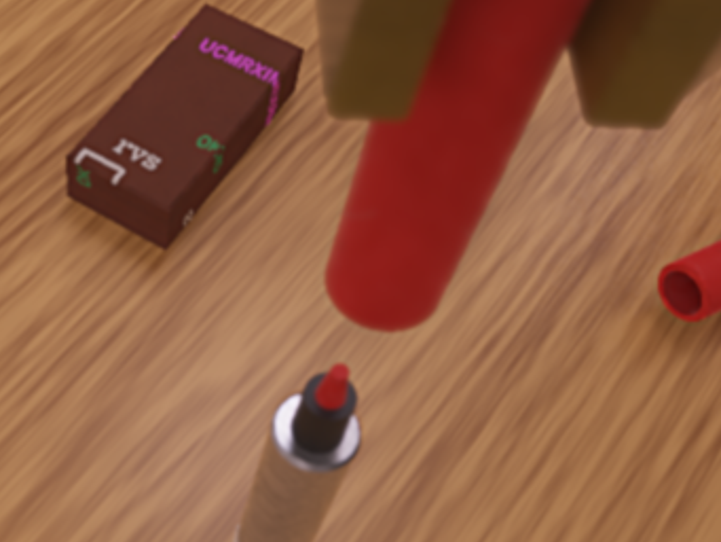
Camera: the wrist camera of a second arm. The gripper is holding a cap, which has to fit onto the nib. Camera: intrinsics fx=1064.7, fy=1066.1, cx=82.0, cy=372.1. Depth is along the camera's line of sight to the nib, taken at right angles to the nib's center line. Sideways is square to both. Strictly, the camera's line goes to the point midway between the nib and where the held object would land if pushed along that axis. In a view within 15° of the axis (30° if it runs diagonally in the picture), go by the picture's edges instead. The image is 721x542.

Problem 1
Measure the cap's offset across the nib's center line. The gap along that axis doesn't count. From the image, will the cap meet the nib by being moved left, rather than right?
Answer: Yes
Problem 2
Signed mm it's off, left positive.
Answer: -1 mm
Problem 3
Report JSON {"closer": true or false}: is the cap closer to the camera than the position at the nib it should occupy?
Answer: {"closer": true}
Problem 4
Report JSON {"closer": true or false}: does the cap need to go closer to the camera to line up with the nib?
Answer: {"closer": false}
